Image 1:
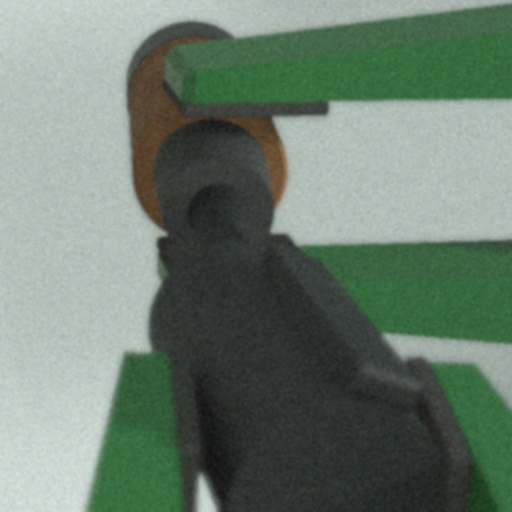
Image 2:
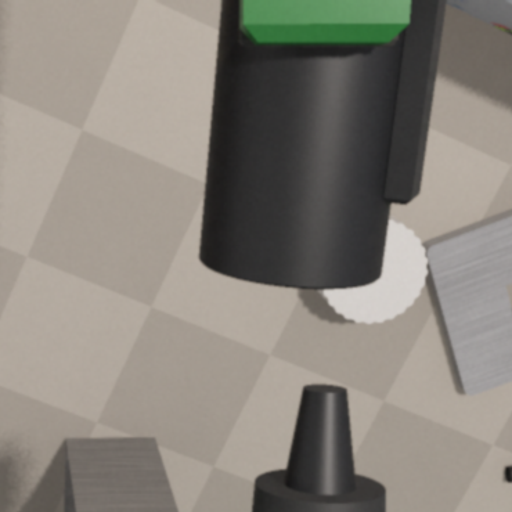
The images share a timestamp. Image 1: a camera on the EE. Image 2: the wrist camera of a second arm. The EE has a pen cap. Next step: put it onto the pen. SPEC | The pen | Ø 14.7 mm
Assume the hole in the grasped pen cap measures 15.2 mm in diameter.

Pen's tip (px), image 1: (225, 243)
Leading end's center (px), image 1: (232, 322)
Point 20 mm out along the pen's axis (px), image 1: (241, 315)
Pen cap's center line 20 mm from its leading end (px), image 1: (279, 402)
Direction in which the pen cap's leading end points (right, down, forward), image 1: [-0.09, -0.24, 0.97]
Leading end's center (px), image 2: (289, 267)
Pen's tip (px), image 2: (325, 388)
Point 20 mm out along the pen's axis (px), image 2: (336, 187)
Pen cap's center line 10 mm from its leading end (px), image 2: (300, 166)
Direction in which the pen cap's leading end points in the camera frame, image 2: [-0.06, 0.96, 0.29]
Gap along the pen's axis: 12 mm
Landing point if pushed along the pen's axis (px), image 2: (283, 387)
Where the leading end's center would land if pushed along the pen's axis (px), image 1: (223, 278)

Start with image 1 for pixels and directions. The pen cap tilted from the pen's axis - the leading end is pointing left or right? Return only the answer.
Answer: Left

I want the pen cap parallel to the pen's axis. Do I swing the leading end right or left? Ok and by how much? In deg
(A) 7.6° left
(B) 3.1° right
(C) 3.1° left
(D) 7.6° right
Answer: D

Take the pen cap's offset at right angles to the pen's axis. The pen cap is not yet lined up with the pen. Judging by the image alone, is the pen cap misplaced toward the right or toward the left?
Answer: Toward the left

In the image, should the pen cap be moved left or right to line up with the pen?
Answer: Right

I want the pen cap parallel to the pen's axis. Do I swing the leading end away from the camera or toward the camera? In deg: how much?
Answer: 0.7° toward

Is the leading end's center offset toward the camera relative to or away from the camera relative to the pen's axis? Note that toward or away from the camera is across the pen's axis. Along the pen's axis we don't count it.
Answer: Away

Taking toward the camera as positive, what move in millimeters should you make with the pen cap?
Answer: 4 mm
